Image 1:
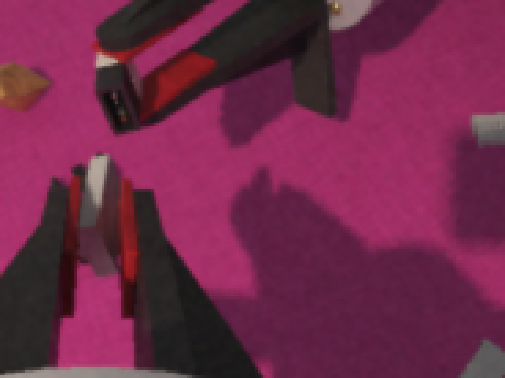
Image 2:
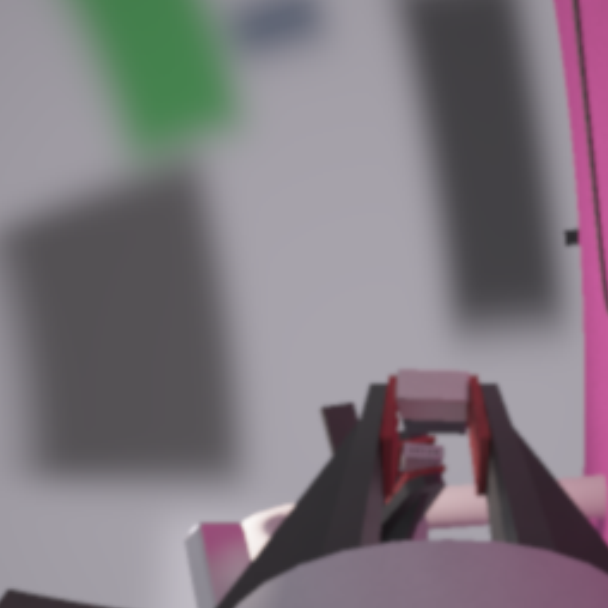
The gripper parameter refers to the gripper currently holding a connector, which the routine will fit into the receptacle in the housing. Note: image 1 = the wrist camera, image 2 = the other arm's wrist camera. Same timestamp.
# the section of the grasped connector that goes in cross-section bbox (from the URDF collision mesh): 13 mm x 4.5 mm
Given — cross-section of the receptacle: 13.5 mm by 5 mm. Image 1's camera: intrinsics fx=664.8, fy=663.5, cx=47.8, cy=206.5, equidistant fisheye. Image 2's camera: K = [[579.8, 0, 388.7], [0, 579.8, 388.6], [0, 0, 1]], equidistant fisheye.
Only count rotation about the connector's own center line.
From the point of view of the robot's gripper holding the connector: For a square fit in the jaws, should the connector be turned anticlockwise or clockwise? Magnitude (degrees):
clockwise, 21°

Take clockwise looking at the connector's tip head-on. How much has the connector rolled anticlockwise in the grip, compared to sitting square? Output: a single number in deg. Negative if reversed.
-21

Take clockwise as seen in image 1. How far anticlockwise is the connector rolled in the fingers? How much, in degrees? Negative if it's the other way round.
21

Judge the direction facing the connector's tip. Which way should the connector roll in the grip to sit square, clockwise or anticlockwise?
anticlockwise
